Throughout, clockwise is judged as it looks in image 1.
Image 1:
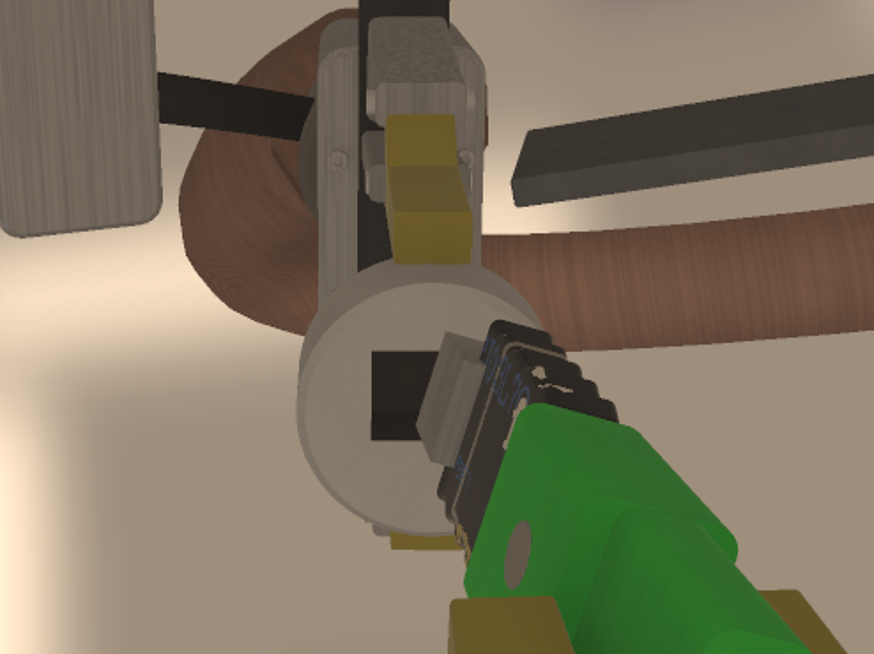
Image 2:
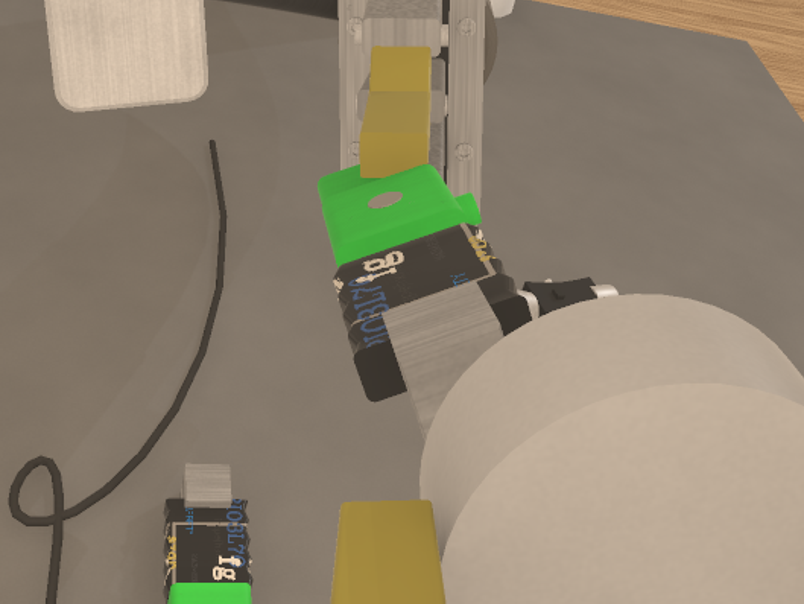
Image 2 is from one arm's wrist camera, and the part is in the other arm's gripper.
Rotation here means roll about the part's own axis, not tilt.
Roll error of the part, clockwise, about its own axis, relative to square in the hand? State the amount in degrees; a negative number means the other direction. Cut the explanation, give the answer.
17
